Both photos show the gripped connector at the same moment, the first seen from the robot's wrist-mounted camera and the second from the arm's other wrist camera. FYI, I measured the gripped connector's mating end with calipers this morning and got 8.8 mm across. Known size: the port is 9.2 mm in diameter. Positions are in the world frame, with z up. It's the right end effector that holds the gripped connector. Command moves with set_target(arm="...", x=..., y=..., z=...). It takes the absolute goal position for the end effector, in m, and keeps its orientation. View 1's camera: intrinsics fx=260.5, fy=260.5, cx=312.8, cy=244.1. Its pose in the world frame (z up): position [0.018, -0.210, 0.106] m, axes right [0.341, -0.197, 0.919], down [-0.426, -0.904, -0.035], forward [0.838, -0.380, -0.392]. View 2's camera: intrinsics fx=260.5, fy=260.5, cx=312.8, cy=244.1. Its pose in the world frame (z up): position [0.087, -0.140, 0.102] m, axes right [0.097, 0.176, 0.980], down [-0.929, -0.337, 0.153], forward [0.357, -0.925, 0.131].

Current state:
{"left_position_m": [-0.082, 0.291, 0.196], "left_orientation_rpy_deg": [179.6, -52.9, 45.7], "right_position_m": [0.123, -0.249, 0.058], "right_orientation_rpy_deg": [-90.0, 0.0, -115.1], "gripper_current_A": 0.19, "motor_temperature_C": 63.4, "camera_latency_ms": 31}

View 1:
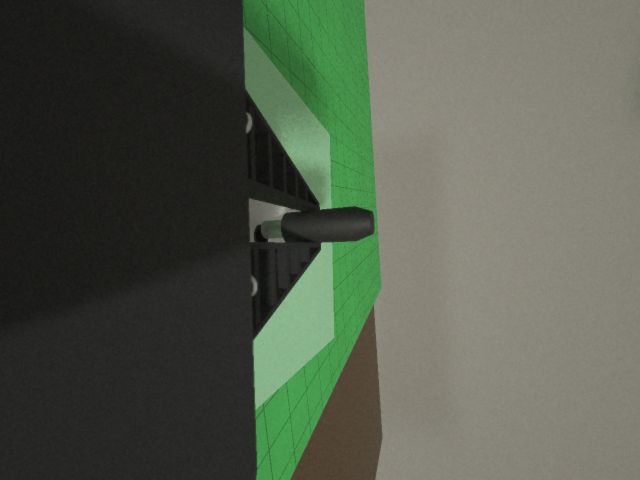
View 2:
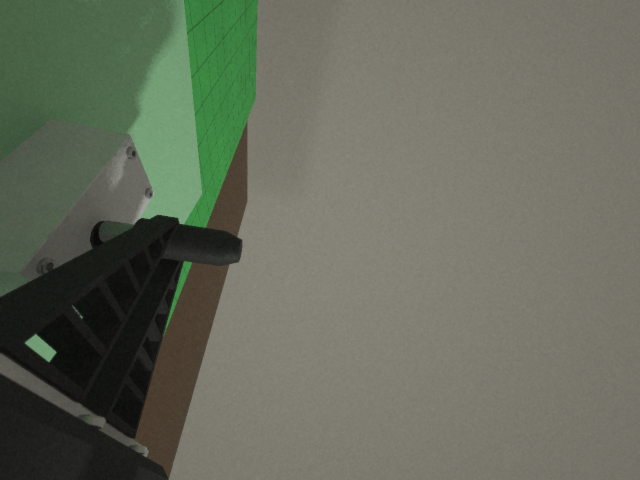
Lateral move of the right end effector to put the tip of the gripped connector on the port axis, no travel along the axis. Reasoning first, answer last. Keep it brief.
Now at [0.123, -0.249, 0.058]
Move by [-0.001, -0.003, 0.000]
x: 0.123 - 0.001 = 0.122
y: -0.249 - 0.003 = -0.252
z: 0.058 + 0.000 = 0.058
Answer: set_target(arm="right", x=0.122, y=-0.252, z=0.058)
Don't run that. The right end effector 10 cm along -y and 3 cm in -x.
set_target(arm="right", x=0.093, y=-0.349, z=0.058)
